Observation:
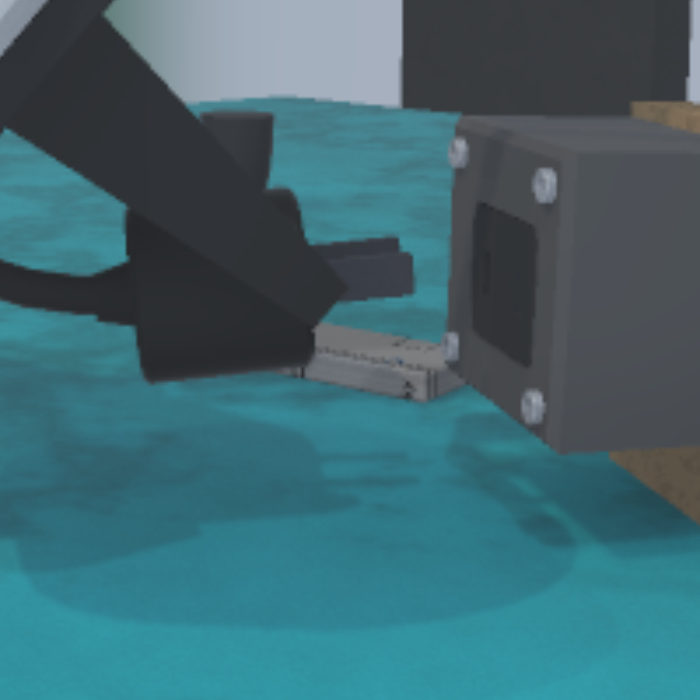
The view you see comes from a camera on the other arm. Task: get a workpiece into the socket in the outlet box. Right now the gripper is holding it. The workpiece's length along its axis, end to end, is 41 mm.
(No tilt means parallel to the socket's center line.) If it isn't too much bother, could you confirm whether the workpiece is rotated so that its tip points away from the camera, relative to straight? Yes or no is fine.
No
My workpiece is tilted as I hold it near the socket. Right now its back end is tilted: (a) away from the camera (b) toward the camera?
a
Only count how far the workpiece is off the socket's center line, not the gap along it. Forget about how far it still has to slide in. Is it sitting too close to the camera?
No
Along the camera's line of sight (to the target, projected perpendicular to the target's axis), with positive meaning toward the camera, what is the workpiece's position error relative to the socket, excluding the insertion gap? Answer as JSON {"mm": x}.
{"mm": -6}
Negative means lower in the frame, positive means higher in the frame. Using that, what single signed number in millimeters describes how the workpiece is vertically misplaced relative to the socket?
+3 mm
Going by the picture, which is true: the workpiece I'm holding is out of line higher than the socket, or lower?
higher
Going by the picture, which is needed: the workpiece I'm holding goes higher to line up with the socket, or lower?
lower
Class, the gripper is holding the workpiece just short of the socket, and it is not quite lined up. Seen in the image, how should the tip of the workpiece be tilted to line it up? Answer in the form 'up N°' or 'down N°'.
down 4°
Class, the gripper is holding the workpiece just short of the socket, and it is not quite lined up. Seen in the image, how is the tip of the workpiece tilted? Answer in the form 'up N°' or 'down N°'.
up 4°
